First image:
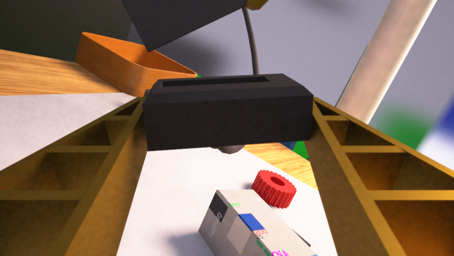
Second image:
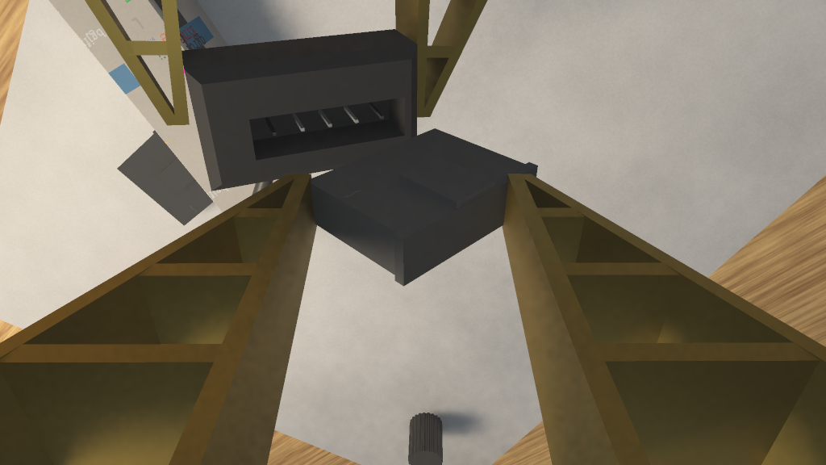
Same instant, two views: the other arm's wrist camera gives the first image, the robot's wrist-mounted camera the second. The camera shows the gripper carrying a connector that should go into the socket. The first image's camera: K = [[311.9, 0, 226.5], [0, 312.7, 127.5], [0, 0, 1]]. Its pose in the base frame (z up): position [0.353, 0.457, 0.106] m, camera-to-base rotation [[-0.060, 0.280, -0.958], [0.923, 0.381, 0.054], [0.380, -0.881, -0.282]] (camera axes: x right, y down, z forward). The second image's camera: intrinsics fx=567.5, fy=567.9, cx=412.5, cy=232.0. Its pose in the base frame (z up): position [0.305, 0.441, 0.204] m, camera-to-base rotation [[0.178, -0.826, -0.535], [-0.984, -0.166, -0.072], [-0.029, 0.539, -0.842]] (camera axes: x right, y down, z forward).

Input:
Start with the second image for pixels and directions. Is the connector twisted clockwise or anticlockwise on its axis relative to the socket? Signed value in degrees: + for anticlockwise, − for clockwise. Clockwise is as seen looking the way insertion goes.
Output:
0
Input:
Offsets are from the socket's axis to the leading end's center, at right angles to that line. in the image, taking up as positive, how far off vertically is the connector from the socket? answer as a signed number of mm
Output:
-3.5 mm
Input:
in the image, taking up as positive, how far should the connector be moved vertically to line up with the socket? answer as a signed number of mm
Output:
+3.5 mm
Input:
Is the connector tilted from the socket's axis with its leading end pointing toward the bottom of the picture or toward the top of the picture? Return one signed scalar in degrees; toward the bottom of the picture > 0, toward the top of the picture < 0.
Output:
0
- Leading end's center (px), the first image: x=198, y=28
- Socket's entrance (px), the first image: x=214, y=81
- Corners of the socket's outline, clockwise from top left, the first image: x=162, y=81, x=263, y=76, x=270, y=81, x=159, y=87
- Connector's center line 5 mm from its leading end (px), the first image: x=190, y=12
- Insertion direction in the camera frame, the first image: [0.03, 0.94, 0.33]
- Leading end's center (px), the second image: x=375, y=171
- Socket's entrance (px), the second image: x=332, y=128
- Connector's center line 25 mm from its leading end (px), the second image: x=472, y=219
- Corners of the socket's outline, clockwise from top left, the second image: x=249, y=119, x=404, y=97, x=405, y=135, x=255, y=160
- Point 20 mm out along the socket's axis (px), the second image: x=360, y=167
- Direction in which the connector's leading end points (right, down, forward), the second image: [-0.70, -0.39, 0.59]
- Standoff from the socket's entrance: 16.0 mm
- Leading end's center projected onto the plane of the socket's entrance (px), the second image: x=352, y=140
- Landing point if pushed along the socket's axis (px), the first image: x=201, y=80
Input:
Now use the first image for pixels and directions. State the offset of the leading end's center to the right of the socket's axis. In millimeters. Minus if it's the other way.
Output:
-4.4
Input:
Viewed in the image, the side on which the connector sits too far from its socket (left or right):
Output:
Left
